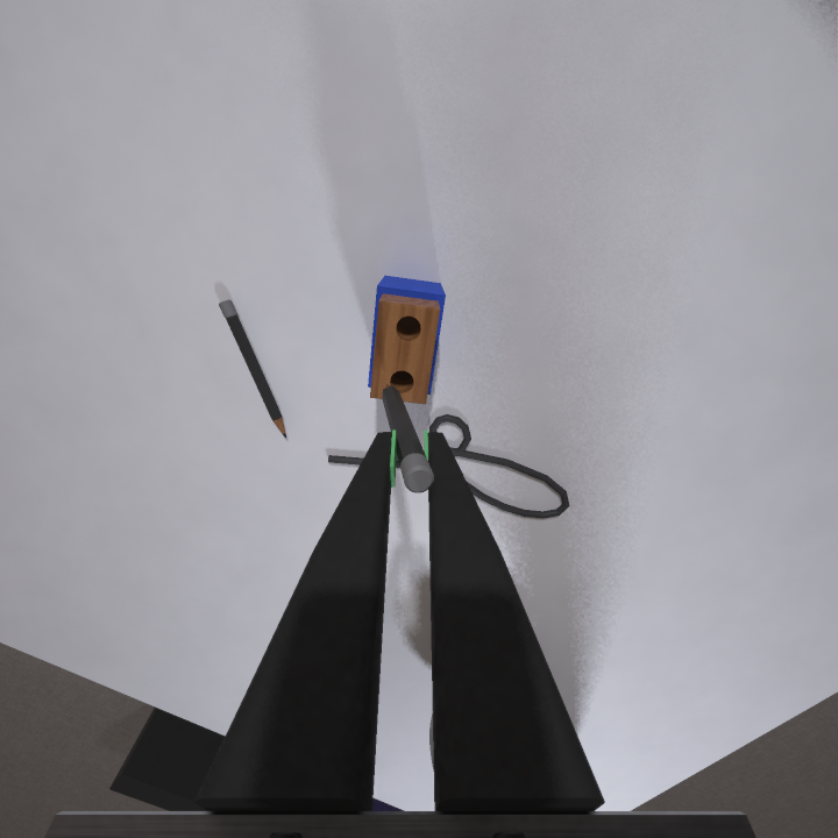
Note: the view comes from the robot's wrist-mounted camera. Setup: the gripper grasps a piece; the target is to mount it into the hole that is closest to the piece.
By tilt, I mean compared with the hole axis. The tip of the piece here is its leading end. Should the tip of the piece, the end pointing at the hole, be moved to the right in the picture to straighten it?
Yes

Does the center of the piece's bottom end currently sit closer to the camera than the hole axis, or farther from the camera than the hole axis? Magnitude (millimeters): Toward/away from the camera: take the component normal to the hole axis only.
Farther, 1.6 mm

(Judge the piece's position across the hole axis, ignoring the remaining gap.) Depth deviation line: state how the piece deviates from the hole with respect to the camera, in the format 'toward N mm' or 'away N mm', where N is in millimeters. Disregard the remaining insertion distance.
away 1.6 mm

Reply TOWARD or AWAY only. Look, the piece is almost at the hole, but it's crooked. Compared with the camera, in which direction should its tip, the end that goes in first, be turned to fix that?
TOWARD

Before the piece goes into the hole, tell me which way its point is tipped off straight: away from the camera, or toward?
Away

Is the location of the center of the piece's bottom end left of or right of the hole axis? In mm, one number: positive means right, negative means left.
-8.0

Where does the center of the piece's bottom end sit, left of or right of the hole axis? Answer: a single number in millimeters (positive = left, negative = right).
8.0

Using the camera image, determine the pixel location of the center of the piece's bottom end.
(387, 385)

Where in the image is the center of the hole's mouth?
(402, 382)

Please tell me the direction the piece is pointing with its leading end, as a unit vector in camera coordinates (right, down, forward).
[-0.16, -0.33, 0.93]

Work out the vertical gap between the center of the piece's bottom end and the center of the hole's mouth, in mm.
4.6 mm

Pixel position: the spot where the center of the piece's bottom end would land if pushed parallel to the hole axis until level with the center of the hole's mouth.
(387, 382)

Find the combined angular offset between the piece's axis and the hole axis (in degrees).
10°
